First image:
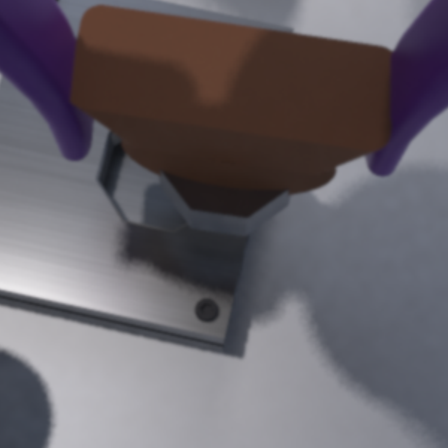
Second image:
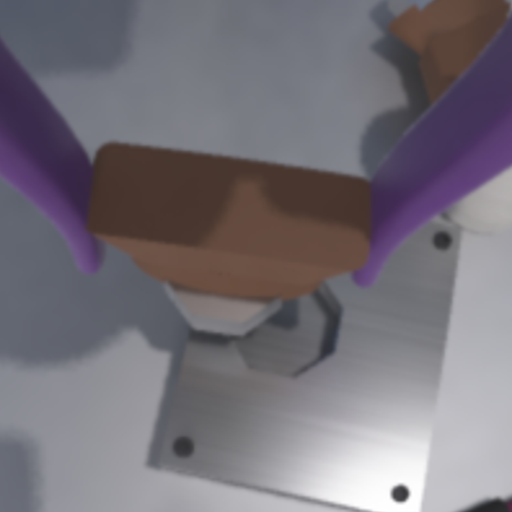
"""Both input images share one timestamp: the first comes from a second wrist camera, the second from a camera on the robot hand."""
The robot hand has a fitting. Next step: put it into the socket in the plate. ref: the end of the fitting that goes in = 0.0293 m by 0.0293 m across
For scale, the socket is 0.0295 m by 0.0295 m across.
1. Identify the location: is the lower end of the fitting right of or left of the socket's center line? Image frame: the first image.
Right

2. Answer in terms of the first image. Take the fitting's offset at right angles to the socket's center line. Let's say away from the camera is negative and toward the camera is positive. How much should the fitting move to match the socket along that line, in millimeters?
-7.2 mm

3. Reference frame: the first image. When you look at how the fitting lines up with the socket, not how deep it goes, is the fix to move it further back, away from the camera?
Yes

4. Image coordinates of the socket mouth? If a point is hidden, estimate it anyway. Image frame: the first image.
(163, 168)

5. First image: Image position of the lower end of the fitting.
(227, 174)

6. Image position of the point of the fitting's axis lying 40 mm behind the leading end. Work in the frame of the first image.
(232, 95)

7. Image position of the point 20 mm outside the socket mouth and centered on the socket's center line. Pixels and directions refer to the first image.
(158, 135)

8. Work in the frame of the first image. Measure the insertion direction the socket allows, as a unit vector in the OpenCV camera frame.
[-0.03, 0.27, 0.96]

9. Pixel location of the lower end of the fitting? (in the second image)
(226, 279)

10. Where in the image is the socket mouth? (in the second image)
(283, 318)

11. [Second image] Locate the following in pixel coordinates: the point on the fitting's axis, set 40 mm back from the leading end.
(228, 217)

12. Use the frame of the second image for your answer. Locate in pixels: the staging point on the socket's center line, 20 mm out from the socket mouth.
(290, 296)

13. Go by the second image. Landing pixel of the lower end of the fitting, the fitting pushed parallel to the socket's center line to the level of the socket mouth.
(225, 294)

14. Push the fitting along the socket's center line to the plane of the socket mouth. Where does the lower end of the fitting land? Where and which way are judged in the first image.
(226, 194)

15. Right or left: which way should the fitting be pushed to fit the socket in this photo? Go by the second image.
It should be pushed to the right.
